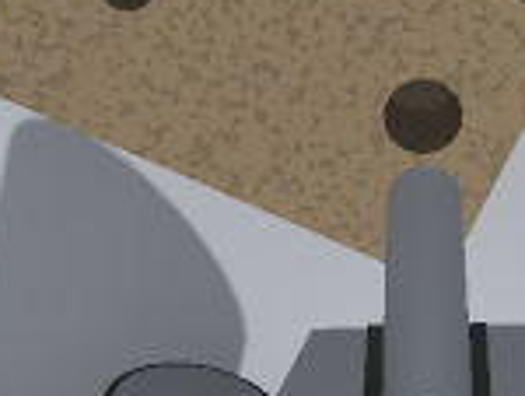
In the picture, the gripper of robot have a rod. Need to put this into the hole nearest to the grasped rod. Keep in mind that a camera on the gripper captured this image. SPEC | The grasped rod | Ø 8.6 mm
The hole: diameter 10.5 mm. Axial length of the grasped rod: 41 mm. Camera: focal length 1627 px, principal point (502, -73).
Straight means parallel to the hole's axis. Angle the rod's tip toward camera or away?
away
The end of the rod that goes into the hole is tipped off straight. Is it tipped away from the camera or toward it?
toward
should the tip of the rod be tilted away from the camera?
yes
